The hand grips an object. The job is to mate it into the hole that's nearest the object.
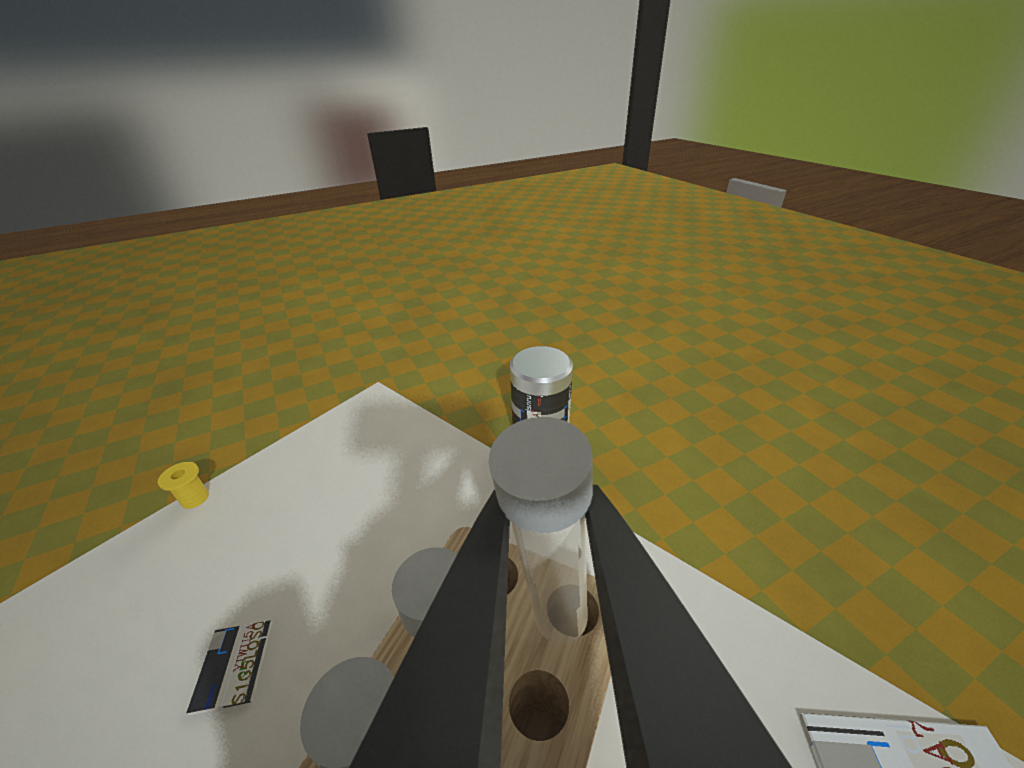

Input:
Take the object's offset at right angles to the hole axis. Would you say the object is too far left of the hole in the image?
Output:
Yes
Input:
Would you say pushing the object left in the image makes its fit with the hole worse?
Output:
Yes
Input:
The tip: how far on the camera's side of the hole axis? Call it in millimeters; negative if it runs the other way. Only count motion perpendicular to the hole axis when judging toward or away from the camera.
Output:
+9.0
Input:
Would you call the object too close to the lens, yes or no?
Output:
Yes
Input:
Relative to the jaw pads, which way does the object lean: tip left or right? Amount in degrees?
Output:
right, 2 deg
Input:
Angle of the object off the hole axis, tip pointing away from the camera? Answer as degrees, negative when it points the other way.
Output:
+7
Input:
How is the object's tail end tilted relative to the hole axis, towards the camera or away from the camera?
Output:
towards
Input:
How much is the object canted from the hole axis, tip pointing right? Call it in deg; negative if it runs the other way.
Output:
+4
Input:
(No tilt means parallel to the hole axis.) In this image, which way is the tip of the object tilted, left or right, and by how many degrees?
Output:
Right, 4 degrees
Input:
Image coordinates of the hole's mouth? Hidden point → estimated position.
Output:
(572, 609)
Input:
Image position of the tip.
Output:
(561, 616)
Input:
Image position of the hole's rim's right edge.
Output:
(598, 613)
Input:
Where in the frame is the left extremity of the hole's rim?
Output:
(546, 605)
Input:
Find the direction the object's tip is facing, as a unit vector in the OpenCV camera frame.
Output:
[0.12, 0.72, 0.68]
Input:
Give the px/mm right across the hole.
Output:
2.8
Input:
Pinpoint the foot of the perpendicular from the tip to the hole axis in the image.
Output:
(574, 591)
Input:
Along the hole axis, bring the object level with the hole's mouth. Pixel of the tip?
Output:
(559, 633)
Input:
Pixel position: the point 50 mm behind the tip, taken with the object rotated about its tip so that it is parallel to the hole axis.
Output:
(567, 524)
